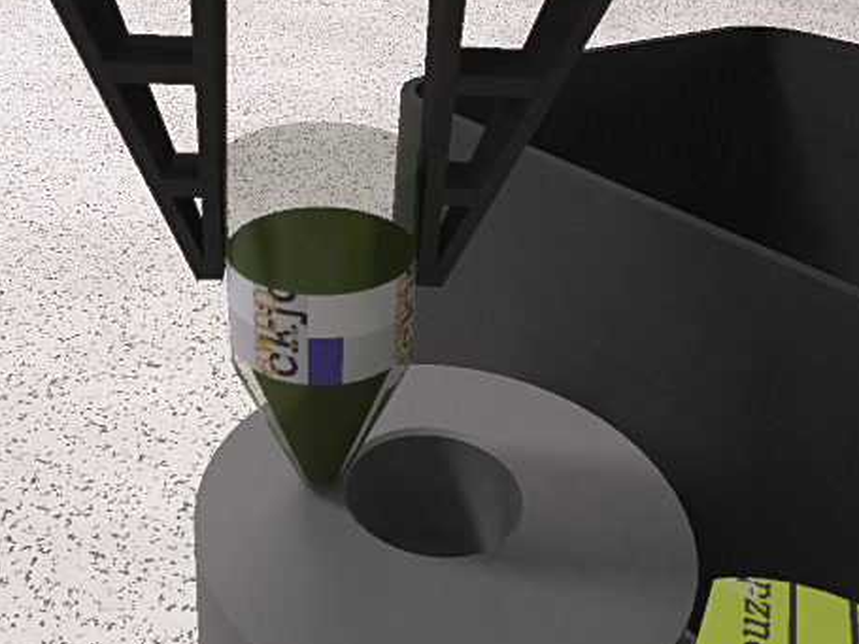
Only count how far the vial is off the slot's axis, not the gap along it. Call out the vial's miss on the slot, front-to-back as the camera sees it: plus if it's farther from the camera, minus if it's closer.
-1 mm
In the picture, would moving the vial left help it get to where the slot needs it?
No
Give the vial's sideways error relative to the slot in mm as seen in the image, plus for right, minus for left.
-16 mm
